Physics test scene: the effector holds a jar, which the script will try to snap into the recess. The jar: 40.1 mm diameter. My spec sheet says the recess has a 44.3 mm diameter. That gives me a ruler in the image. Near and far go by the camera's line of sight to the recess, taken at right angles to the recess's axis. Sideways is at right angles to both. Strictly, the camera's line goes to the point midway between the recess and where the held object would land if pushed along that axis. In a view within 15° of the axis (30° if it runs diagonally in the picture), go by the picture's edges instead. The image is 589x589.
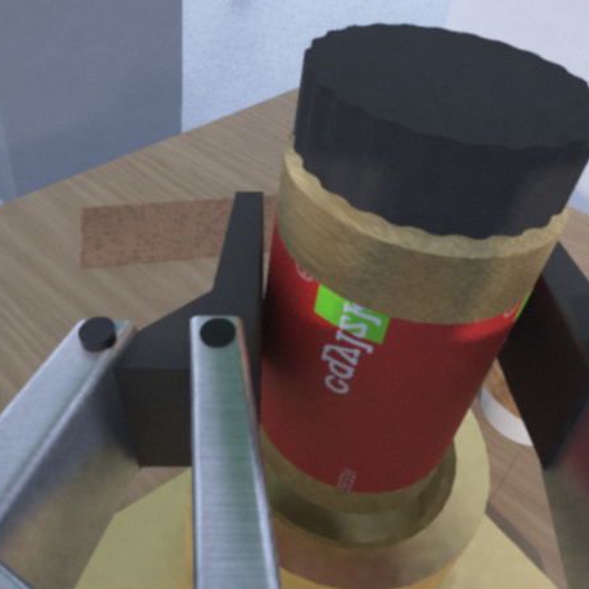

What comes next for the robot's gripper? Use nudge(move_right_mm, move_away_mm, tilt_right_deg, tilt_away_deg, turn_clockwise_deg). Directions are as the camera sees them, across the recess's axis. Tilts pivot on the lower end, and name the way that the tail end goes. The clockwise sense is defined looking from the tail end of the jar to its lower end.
nudge(0.1, -0.2, 0, 0, 0)

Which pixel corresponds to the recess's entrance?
[342, 428]

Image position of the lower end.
[343, 422]

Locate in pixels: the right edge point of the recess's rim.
[446, 468]

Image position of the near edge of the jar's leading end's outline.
[319, 500]

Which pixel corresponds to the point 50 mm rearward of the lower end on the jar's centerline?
[399, 240]

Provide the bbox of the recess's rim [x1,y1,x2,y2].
[239, 346, 446, 537]

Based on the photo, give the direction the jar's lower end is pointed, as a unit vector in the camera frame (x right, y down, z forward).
[-0.10, 0.79, 0.60]

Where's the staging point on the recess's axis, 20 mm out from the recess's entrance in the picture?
[360, 368]

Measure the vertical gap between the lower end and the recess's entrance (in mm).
1.8 mm

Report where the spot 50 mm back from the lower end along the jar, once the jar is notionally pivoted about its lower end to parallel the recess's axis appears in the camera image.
[399, 240]

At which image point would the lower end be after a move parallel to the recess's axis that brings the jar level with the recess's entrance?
[342, 427]
